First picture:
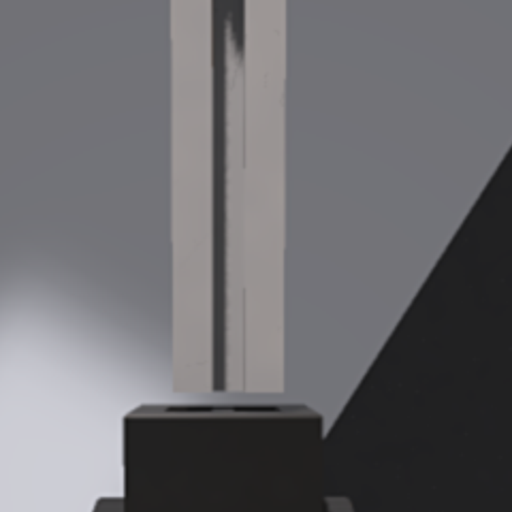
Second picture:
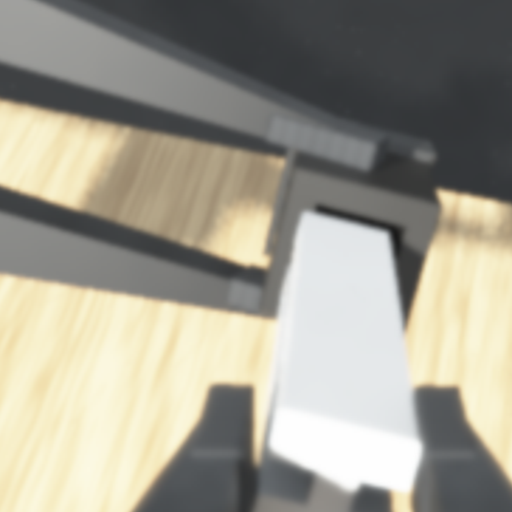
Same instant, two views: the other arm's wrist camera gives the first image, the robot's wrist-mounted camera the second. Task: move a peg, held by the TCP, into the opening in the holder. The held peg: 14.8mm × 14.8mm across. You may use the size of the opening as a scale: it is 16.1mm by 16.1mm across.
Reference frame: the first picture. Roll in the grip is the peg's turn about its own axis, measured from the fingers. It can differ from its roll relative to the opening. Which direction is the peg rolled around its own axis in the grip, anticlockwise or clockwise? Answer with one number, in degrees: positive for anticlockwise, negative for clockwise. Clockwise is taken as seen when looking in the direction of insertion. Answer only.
-14
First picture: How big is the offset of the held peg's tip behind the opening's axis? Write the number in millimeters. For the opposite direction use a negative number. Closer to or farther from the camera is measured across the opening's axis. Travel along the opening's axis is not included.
-2
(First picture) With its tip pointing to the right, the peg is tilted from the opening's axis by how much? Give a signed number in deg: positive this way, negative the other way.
0
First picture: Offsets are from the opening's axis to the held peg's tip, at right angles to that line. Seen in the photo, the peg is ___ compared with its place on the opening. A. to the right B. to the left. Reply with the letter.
A
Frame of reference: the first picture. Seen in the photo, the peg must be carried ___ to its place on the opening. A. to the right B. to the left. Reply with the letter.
B
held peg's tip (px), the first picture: [227, 390]
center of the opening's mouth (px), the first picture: [223, 408]
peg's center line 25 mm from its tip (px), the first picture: [228, 210]
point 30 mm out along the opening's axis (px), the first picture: [223, 196]
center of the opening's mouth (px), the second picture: [349, 259]
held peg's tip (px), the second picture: [334, 263]
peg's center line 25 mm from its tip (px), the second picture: [334, 303]
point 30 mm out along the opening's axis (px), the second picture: [351, 307]
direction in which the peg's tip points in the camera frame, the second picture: [-0.01, -0.31, 0.95]
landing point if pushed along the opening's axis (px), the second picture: [334, 259]
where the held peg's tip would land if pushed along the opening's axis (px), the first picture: [227, 409]
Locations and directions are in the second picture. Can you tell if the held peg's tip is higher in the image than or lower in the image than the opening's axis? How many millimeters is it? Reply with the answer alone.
0 mm
